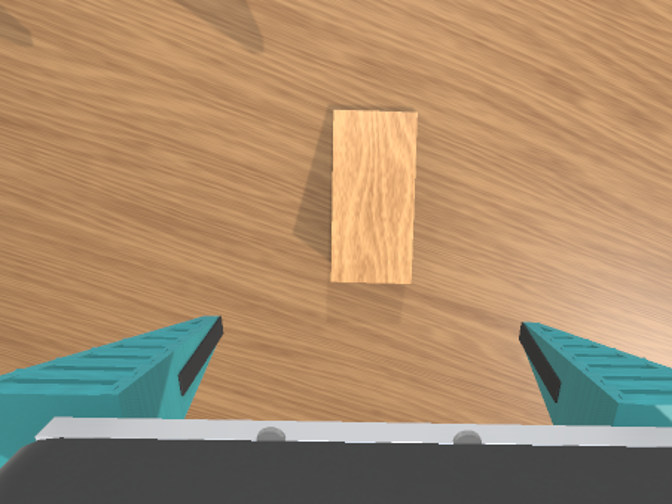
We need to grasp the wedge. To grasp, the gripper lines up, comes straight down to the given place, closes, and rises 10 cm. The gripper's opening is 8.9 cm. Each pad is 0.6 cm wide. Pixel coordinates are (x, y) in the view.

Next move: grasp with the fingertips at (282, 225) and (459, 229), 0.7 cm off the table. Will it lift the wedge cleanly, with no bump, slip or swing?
Yes
